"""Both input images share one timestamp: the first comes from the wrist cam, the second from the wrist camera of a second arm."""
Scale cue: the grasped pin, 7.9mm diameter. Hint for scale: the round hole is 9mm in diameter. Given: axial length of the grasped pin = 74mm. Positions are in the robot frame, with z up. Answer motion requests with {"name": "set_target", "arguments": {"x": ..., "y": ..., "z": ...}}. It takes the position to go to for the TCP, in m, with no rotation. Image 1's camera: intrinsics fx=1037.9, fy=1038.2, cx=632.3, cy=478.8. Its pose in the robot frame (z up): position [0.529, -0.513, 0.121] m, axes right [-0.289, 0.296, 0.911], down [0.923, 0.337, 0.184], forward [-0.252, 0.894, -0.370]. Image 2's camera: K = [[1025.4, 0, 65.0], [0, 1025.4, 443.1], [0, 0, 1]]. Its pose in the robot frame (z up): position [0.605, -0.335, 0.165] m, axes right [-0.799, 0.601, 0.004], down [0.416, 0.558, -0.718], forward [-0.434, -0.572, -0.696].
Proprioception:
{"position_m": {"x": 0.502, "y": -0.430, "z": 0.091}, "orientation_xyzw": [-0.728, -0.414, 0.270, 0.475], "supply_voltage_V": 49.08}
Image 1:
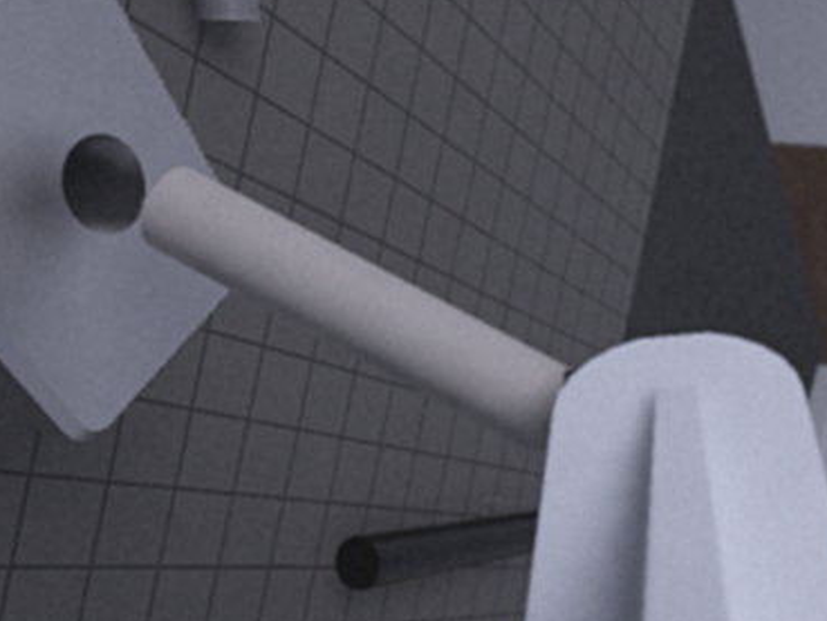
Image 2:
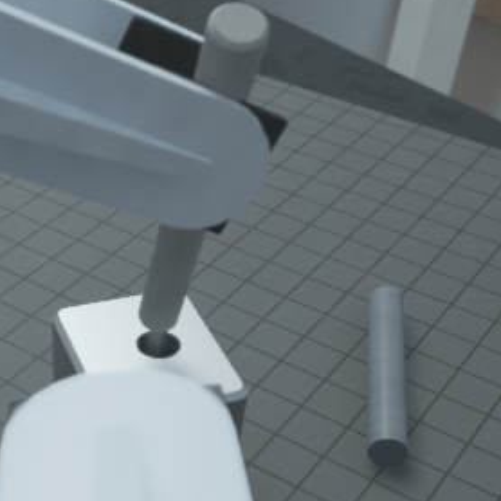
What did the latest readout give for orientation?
[-0.728, -0.414, 0.270, 0.475]
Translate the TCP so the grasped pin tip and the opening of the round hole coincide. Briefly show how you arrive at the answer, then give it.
Now at {"x": 0.502, "y": -0.430, "z": 0.091}
Move by {"x": -0.001, "y": 0.000, "z": -0.008}
x: 0.502 - 0.001 = 0.501
y: -0.430 + 0.000 = -0.430
z: 0.091 - 0.008 = 0.083
Answer: {"name": "set_target", "arguments": {"x": 0.501, "y": -0.430, "z": 0.083}}
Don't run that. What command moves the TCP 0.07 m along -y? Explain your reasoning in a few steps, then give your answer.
Now at {"x": 0.502, "y": -0.430, "z": 0.091}
Move by {"x": 0.000, "y": -0.070, "z": 0.000}
x: 0.502 + 0.000 = 0.502
y: -0.430 - 0.070 = -0.500
z: 0.091 + 0.000 = 0.091
Answer: {"name": "set_target", "arguments": {"x": 0.502, "y": -0.500, "z": 0.091}}
